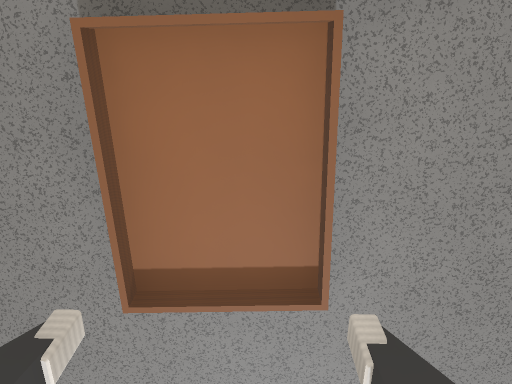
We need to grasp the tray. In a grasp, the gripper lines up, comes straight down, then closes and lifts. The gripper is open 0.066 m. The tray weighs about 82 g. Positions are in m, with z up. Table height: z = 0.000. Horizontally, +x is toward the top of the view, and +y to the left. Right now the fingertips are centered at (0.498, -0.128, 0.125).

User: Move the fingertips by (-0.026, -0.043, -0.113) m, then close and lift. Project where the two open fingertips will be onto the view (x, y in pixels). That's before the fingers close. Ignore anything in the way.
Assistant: (257, 222) and (378, 224)

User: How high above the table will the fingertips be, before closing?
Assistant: 0.013 m

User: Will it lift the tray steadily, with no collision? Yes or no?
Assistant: Yes

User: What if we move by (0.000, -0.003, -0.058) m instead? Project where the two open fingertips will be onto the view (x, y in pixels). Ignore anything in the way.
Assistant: (153, 222) and (322, 225)
